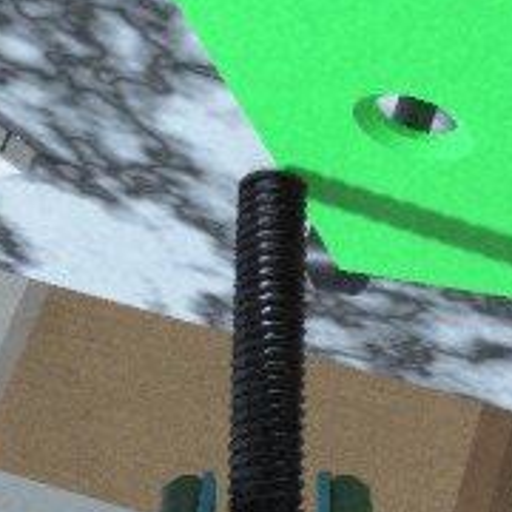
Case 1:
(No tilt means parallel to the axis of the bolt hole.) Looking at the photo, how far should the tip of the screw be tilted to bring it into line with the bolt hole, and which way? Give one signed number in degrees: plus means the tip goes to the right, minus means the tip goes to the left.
17°

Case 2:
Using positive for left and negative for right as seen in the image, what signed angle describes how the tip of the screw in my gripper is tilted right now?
17°

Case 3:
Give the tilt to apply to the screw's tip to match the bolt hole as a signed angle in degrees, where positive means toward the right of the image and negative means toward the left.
+17°

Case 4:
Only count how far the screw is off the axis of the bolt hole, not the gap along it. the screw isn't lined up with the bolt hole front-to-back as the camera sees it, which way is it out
back, away from the camera

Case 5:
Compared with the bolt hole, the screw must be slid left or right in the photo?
Right

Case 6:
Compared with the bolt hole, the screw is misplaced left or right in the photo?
Left

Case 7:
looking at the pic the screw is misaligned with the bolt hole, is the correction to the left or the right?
to the right

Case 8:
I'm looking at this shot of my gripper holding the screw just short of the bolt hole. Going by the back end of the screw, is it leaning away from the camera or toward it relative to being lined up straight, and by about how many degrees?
Toward the camera, 3°

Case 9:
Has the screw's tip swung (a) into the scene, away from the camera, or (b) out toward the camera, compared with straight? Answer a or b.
a

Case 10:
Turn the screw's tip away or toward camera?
toward
